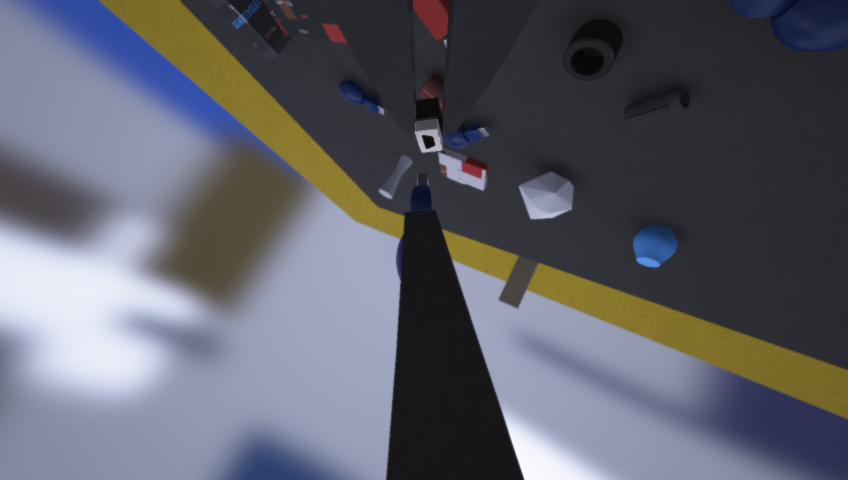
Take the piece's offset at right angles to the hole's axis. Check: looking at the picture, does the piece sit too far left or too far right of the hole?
Too far left

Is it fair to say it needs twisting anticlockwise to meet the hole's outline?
Yes

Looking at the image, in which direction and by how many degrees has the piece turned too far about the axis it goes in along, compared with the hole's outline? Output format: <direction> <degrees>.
clockwise 7
